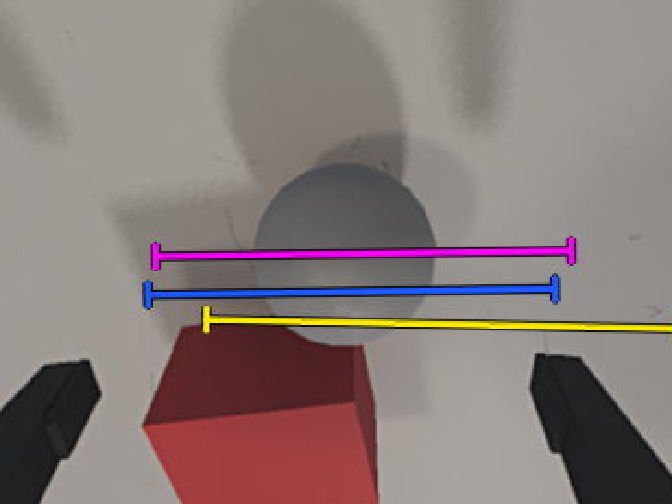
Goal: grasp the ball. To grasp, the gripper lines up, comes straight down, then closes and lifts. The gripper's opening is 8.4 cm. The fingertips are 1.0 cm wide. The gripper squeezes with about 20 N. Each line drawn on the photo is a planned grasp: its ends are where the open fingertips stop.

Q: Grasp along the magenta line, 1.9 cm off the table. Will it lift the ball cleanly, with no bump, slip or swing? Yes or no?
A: Yes
